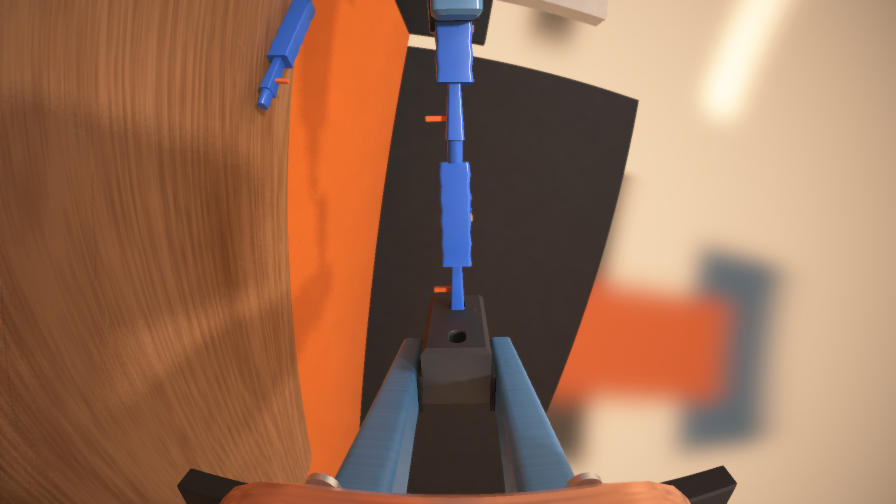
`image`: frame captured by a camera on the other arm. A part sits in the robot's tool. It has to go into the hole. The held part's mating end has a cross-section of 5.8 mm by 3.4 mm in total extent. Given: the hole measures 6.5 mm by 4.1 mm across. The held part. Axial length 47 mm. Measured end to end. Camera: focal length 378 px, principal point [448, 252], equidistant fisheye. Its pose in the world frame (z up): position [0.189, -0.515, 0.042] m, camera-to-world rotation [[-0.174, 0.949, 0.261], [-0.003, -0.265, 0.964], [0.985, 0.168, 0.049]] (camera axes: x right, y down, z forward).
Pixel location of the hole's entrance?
[457, 336]
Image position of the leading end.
[454, 162]
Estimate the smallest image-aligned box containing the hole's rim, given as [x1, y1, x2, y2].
[448, 330, 465, 342]
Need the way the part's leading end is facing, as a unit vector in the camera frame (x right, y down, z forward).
[0.02, 0.94, 0.34]
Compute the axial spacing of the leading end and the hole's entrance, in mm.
42.2
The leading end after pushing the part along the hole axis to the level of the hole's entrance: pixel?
[458, 324]
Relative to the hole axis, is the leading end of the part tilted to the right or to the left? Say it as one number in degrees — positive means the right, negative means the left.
-0.7
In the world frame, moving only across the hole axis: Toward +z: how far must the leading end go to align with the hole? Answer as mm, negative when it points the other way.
-0.4
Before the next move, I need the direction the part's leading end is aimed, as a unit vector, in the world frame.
[0.98, 0.08, 0.19]
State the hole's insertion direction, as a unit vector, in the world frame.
[0.98, 0.00, 0.20]
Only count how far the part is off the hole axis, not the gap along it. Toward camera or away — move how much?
6.5 mm toward the camera.
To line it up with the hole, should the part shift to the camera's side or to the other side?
the camera's side
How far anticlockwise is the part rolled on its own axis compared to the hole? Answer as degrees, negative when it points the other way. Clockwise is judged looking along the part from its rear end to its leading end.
4.9
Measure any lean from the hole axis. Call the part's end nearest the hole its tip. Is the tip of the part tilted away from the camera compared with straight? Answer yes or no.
yes
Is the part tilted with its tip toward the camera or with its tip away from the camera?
It's tilted 4.7° with its tip away from the camera.
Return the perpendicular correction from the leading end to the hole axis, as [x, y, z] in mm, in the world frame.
[0.1, -6.5, -0.4]
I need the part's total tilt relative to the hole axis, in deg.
4.7
